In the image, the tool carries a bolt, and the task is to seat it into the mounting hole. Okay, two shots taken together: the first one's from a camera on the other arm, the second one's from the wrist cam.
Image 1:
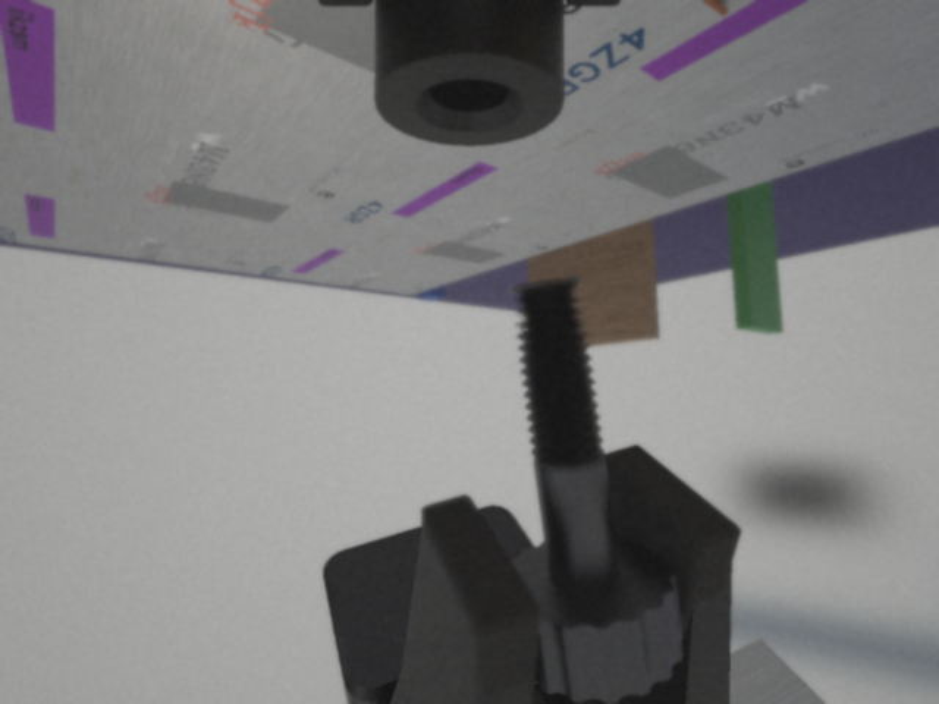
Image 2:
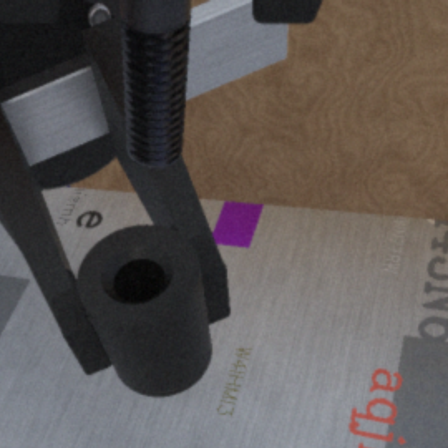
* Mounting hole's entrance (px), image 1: (469, 108)
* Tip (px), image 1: (544, 281)
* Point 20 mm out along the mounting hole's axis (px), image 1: (469, 286)
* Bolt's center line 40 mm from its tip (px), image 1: (591, 634)
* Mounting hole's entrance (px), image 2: (137, 273)
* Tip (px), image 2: (154, 149)
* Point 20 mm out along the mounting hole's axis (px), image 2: (108, 184)
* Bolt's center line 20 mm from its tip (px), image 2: (155, 2)
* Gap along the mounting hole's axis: 19.8 mm
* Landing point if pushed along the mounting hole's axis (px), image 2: (174, 242)
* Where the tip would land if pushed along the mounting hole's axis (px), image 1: (544, 95)
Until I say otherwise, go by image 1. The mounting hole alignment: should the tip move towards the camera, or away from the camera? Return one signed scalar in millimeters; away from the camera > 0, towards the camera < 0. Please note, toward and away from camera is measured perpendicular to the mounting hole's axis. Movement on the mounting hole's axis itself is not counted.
2.4
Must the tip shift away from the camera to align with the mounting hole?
Yes
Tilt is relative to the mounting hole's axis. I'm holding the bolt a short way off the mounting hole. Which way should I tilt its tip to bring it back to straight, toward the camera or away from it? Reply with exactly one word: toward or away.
away
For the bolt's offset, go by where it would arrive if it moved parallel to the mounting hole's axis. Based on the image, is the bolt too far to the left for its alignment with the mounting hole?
No
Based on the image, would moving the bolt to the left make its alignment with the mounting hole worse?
No
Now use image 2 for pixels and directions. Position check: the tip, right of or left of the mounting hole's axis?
Right
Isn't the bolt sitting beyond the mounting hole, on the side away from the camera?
Yes
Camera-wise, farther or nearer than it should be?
Farther
